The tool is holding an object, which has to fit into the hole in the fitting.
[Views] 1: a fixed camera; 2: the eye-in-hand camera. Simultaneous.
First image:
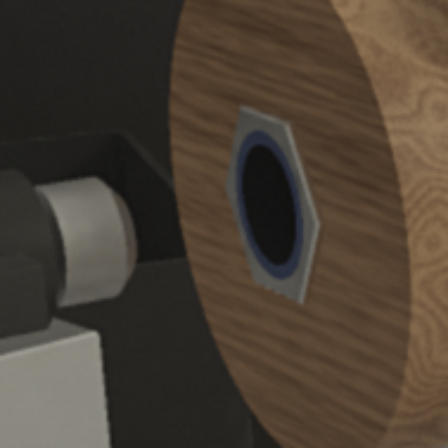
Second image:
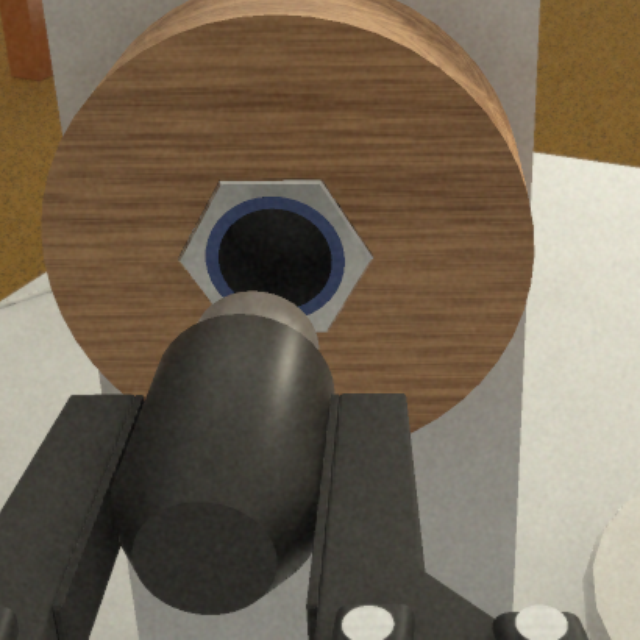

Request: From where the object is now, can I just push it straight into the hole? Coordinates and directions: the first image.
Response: Yes. It's lined up and straight, so push it straight in.
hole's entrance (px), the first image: [269, 205]
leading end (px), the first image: [118, 234]
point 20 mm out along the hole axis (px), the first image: [141, 229]
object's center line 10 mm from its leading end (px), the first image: [52, 246]
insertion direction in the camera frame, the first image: [0.87, -0.20, 0.46]
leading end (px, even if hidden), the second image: [258, 337]
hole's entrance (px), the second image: [275, 260]
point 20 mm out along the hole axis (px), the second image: [260, 324]
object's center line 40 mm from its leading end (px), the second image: [213, 525]
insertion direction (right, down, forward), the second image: [0.00, -0.45, 0.89]
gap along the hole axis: 23 mm
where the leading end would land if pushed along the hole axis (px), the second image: [275, 260]
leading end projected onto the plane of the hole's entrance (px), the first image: [269, 205]
